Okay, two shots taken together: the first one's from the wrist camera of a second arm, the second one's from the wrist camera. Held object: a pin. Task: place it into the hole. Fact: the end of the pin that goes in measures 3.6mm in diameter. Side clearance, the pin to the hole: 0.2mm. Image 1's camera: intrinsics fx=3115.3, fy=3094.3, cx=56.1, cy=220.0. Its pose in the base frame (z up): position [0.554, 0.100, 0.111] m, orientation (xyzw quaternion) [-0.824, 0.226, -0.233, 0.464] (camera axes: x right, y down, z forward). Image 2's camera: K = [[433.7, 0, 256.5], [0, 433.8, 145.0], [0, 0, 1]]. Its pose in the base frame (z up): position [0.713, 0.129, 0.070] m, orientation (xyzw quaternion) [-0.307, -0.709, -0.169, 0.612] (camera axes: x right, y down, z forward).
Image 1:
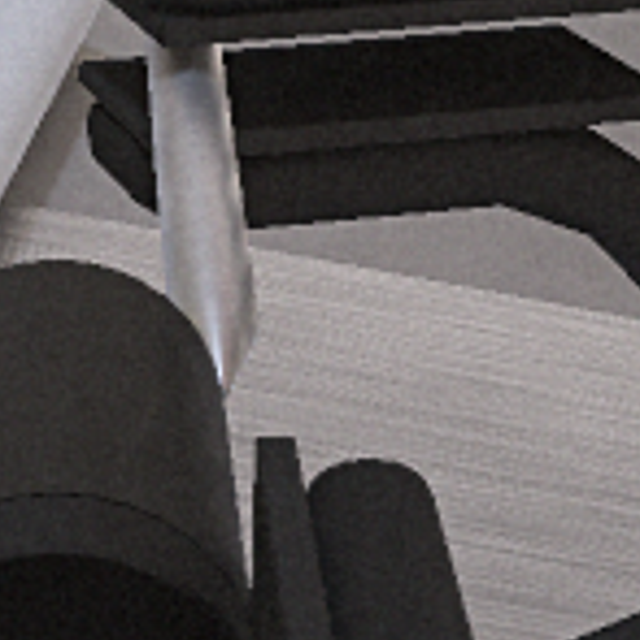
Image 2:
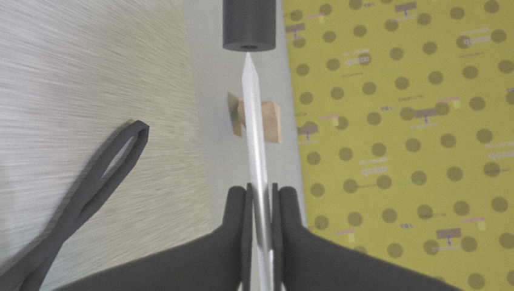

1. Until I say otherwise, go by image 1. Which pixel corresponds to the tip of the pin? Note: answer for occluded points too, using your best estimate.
[221, 394]
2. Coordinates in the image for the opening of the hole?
[56, 415]
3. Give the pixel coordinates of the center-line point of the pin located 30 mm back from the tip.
[188, 95]
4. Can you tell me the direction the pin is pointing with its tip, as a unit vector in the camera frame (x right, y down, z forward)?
[0.00, 0.42, -0.91]
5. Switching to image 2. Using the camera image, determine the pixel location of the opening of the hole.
[249, 47]
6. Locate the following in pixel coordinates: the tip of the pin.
[248, 52]
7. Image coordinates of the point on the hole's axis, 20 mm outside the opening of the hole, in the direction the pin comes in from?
[248, 133]
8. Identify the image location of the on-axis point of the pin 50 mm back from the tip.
[268, 278]
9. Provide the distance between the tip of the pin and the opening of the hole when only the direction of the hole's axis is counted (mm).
2 mm
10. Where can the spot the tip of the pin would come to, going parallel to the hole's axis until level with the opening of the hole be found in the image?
[248, 42]
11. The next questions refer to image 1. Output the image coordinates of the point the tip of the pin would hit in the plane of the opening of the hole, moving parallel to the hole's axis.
[224, 417]
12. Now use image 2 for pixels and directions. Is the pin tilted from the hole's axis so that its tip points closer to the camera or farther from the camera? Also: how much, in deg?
0°
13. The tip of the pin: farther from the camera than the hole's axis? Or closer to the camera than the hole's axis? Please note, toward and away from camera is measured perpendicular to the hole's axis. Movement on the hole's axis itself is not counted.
closer
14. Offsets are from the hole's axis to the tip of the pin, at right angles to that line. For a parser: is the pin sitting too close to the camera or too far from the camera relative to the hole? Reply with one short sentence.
It is too close to the camera.
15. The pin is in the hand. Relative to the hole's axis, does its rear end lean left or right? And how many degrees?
right, 5°
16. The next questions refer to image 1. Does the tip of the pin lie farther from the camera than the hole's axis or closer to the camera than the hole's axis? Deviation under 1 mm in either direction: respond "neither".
neither
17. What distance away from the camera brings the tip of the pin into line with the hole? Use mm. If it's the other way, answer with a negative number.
0
